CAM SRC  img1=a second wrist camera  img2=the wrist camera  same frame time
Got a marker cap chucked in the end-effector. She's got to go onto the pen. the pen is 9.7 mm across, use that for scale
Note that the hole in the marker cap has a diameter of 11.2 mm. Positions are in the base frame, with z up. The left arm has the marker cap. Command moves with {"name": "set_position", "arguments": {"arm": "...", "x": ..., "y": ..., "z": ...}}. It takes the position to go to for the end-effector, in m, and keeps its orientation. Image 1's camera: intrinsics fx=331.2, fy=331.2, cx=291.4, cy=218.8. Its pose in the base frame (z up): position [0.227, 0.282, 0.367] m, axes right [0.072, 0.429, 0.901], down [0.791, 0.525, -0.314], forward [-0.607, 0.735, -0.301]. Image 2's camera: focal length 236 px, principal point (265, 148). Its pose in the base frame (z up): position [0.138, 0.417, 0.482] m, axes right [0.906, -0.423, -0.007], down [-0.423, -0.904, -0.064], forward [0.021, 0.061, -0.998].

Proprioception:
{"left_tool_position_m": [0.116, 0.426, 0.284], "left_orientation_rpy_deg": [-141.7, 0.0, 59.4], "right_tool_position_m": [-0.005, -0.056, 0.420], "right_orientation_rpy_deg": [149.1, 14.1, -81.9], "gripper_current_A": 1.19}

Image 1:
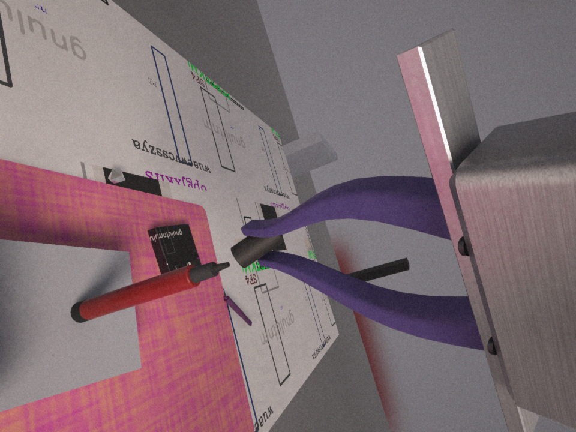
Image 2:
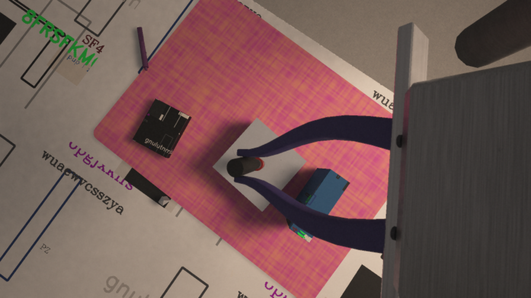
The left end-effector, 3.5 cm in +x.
{"name": "set_position", "arguments": {"arm": "left", "x": 0.151, "y": 0.426, "z": 0.284}}
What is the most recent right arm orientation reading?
[149.1, 14.1, -81.9]
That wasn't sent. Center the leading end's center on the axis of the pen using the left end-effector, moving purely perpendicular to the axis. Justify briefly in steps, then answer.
Now at [0.116, 0.426, 0.284]
Move by [0.004, -0.002, 0.000]
x: 0.116 + 0.004 = 0.120
y: 0.426 - 0.002 = 0.424
z: 0.284 + 0.000 = 0.284
Answer: {"name": "set_position", "arguments": {"arm": "left", "x": 0.120, "y": 0.424, "z": 0.284}}
